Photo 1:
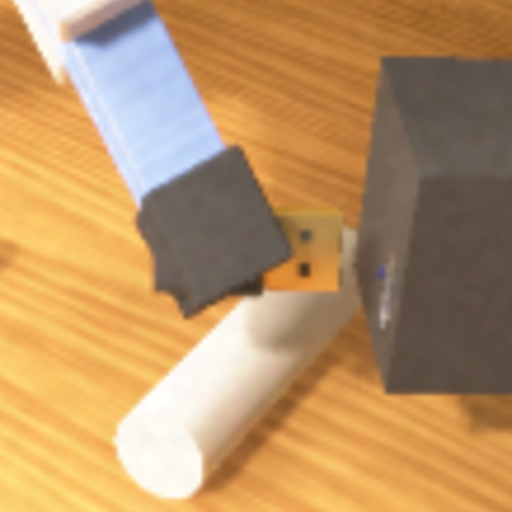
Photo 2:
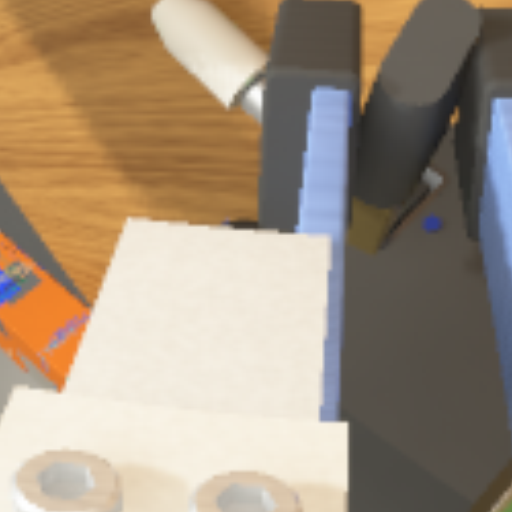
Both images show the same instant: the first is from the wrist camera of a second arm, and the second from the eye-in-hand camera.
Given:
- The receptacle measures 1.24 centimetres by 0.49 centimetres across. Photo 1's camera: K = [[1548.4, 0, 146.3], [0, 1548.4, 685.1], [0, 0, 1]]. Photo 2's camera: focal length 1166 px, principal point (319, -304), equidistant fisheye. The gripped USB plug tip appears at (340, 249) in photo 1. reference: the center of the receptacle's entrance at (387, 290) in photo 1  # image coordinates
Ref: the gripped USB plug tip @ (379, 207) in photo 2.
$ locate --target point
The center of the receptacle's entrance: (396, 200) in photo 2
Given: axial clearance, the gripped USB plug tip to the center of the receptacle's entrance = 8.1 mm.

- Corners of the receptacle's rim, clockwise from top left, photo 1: (390, 247), (395, 264), (384, 332), (380, 315)
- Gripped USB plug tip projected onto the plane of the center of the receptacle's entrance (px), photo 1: (391, 249)
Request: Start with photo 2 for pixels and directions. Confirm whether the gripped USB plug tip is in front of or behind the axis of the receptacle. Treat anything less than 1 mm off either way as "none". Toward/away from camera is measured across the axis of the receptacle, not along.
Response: In front
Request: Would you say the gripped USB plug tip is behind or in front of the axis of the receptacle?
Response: In front
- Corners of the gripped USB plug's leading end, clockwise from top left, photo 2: (383, 159), (420, 176), (374, 257), (336, 239)
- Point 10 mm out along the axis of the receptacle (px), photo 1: (325, 290)
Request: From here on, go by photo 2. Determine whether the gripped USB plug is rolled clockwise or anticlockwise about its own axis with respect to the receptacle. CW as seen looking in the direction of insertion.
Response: Anticlockwise
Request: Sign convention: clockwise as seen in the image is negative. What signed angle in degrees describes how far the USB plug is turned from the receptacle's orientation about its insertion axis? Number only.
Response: 14
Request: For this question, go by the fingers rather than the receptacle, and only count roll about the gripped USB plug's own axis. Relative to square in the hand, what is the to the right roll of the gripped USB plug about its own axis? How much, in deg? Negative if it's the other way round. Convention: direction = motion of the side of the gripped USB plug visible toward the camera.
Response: -23
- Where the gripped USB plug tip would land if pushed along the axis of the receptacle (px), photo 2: (373, 242)
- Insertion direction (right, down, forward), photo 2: [-0.05, 0.83, 0.55]
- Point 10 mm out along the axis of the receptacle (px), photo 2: (405, 154)
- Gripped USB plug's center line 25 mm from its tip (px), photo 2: (422, 75)
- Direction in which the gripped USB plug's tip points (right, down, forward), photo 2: [-0.12, 0.81, 0.57]
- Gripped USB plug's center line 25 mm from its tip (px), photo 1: (182, 248)
